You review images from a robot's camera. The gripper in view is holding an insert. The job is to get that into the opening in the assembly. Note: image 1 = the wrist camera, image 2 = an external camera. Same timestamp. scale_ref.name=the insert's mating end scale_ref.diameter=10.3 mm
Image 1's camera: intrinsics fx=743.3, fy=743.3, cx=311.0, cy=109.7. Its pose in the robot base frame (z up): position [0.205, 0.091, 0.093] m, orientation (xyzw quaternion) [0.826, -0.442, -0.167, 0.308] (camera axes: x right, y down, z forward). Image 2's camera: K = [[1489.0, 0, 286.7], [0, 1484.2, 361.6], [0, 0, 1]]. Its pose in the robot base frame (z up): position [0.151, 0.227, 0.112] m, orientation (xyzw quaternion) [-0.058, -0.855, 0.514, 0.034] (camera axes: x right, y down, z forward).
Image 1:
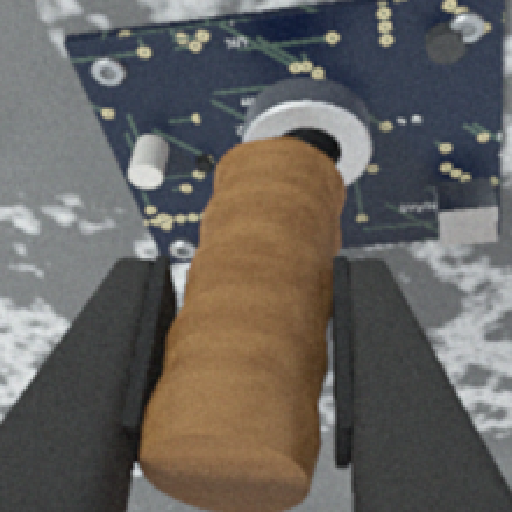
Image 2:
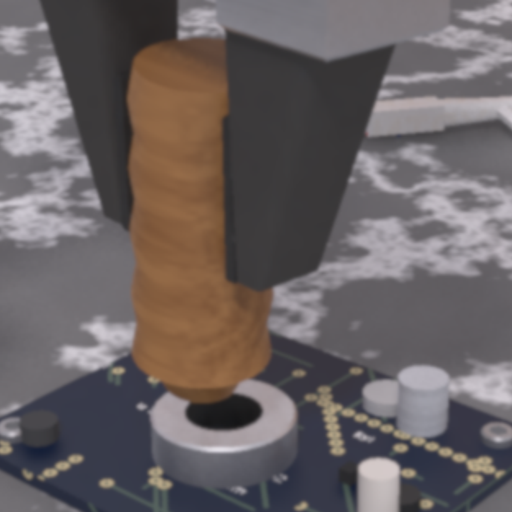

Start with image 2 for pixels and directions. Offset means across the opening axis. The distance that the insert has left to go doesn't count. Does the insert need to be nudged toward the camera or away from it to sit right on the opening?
Away from it
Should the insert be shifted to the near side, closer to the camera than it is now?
No
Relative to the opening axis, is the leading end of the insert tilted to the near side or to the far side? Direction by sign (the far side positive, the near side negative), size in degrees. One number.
+5
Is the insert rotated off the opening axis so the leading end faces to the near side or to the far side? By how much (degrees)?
far side, 5°
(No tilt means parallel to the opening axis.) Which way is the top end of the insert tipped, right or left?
It's tipped right.
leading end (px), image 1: [285, 161]
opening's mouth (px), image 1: [307, 152]
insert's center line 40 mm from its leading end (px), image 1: [233, 428]
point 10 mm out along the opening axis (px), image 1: [306, 199]
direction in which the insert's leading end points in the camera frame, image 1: [0.10, -0.63, 0.77]
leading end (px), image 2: [201, 382]
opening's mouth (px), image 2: [223, 411]
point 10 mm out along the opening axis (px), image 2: [222, 348]
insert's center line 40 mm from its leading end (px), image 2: [205, 103]
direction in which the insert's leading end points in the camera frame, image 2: [-0.04, 0.83, 0.55]
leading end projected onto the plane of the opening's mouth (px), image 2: [202, 434]
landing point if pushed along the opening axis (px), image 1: [286, 123]
